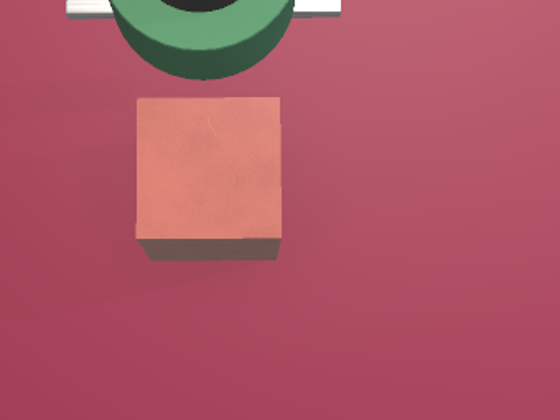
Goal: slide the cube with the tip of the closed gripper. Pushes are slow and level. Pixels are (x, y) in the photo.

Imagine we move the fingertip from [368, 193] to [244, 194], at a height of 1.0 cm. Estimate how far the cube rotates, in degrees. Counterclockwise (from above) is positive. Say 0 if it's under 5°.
0
